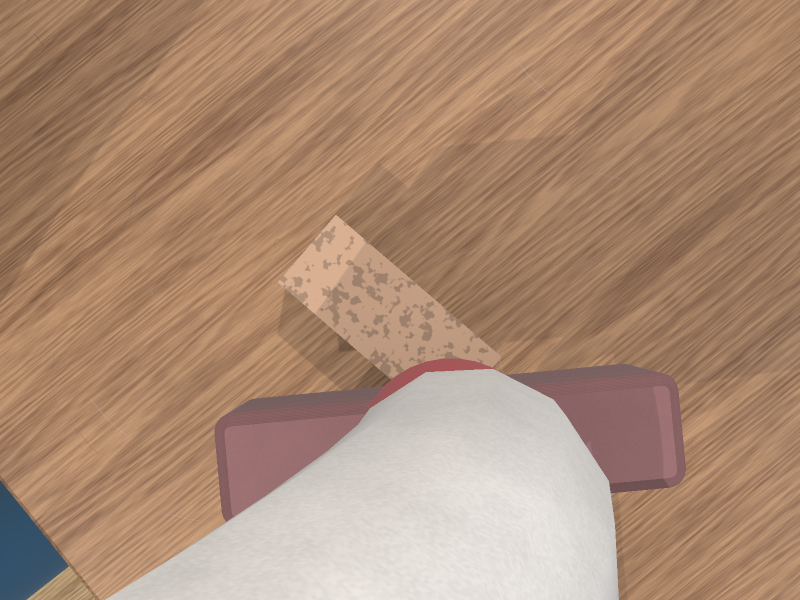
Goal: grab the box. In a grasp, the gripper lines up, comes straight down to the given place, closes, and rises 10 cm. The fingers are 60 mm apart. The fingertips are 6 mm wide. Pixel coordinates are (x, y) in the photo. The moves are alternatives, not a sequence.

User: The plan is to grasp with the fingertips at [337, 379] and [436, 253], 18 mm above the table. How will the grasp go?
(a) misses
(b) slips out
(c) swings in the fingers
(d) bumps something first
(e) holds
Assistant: e

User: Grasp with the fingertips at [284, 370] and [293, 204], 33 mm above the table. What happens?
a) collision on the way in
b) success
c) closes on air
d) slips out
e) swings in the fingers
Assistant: c
